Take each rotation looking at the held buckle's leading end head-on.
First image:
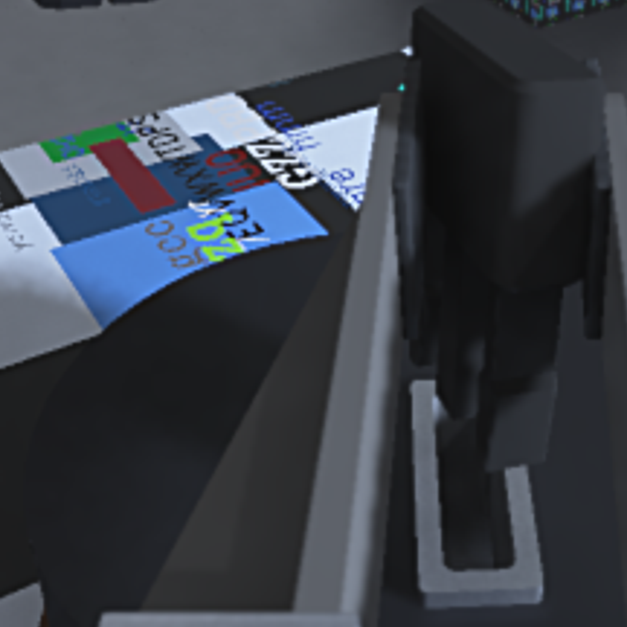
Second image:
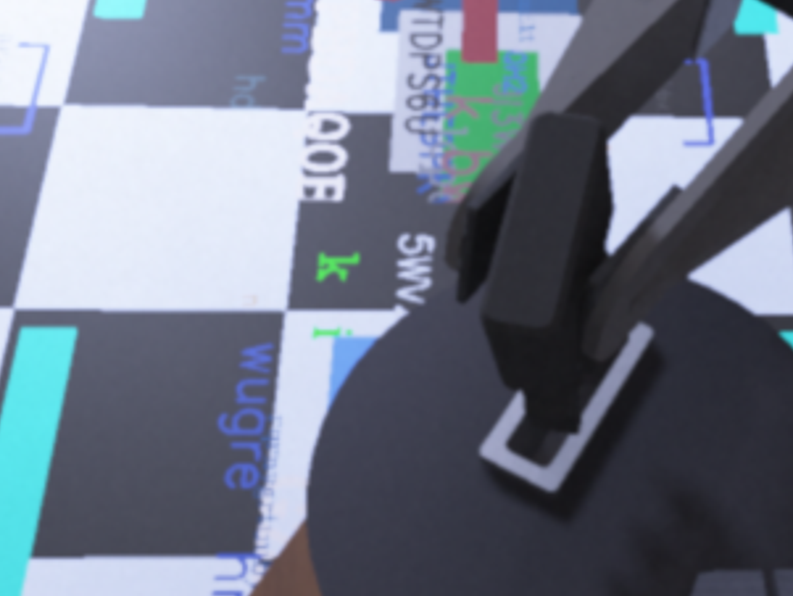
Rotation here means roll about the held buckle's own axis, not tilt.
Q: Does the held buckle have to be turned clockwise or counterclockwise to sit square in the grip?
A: Counterclockwise
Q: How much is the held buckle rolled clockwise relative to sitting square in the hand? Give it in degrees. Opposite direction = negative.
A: 22
